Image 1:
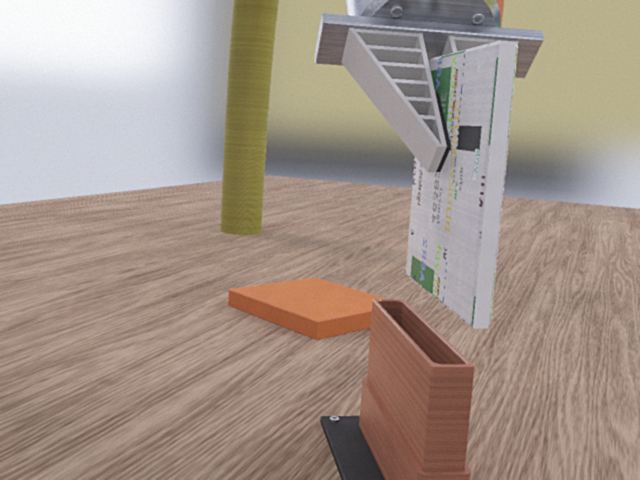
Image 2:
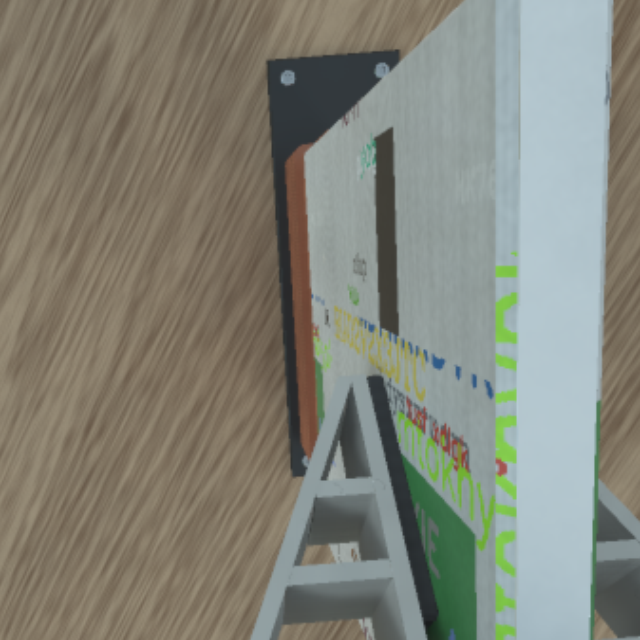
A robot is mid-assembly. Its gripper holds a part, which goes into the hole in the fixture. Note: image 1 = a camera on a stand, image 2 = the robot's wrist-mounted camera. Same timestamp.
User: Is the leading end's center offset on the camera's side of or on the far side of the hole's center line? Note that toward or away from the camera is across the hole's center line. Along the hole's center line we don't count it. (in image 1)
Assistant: Far side
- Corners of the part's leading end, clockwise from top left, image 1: (407, 275), (419, 276), (487, 327), (472, 327)
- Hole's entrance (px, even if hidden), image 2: (367, 331)
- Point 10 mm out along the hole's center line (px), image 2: (378, 338)
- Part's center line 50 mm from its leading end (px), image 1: (453, 166)
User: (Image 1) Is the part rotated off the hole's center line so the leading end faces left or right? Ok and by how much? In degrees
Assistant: 0 degrees
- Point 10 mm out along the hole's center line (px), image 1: (418, 301)
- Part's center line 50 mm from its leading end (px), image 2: (398, 411)
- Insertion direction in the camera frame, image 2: [-0.02, -0.19, 0.98]
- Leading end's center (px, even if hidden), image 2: (331, 351)
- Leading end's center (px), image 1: (442, 298)
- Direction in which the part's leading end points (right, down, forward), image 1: [-0.06, 0.99, 0.16]
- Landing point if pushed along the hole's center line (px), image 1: (439, 326)
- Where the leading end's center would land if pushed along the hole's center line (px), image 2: (322, 343)
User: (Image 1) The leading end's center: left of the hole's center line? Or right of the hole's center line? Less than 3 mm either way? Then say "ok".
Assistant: Right
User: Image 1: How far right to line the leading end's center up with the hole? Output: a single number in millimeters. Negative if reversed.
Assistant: -8.8
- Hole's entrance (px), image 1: (416, 327)
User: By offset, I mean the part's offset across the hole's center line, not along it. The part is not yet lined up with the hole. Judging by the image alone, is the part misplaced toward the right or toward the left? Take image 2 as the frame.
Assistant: Toward the left
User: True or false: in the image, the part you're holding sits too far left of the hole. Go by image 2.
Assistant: True
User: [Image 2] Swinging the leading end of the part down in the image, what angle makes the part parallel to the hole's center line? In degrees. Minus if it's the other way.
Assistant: 0
